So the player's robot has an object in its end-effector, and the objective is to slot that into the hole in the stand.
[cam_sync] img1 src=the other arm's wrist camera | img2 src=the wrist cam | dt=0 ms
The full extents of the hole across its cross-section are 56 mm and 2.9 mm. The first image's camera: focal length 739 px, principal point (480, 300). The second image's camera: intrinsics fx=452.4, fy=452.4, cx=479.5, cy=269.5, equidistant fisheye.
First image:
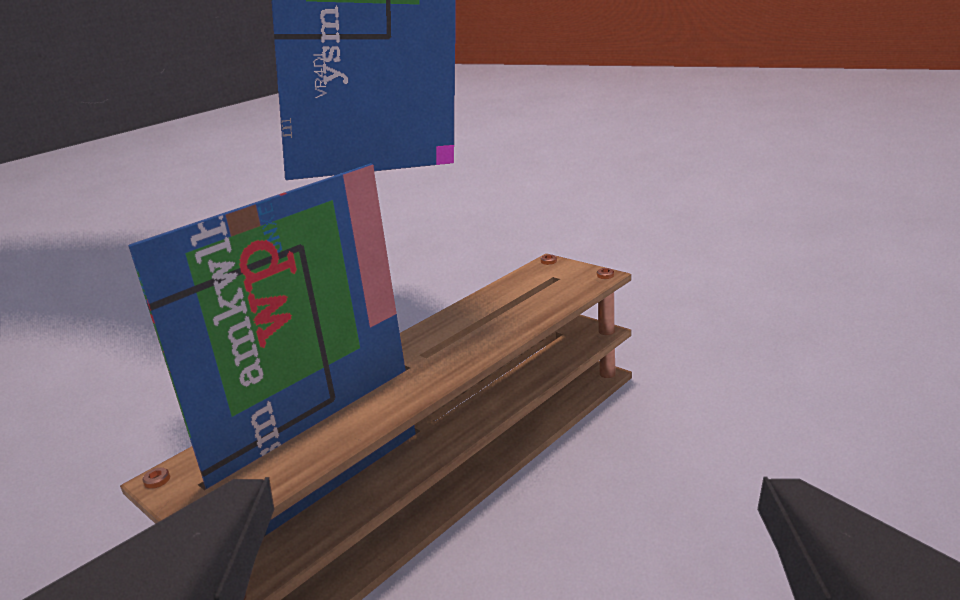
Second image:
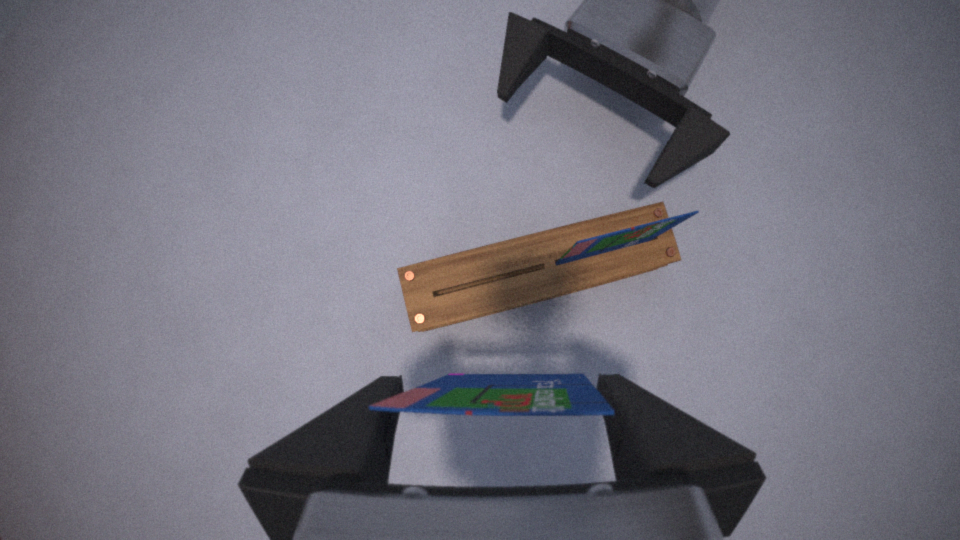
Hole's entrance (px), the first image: (495, 314)
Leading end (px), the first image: (374, 171)
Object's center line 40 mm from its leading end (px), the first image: (370, 26)
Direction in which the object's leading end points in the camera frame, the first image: [-0.02, 0.93, 0.37]
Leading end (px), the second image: (516, 375)
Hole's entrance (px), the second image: (488, 280)
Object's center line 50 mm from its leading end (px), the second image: (503, 391)
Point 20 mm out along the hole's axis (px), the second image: (489, 275)
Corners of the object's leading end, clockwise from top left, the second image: (453, 373), (580, 373), (580, 375), (453, 375)
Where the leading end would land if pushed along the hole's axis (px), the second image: (511, 367)
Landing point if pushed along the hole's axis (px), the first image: (391, 280)
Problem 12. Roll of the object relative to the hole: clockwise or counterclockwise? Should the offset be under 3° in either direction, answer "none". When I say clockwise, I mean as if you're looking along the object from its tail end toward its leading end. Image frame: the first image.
Clockwise
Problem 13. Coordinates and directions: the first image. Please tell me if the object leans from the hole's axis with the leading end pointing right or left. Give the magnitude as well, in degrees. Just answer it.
Left, 7°
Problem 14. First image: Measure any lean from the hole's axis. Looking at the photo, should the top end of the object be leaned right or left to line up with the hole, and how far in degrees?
Left, 7°
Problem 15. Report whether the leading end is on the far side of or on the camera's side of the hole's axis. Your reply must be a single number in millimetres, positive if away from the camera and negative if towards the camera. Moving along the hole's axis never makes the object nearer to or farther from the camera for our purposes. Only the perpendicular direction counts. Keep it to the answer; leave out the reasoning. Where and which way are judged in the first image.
32.6
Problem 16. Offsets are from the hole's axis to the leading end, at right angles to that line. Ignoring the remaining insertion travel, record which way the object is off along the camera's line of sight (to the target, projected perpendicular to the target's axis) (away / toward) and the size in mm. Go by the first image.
Away, 32.6 mm
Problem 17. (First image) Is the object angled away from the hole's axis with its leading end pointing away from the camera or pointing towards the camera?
Towards
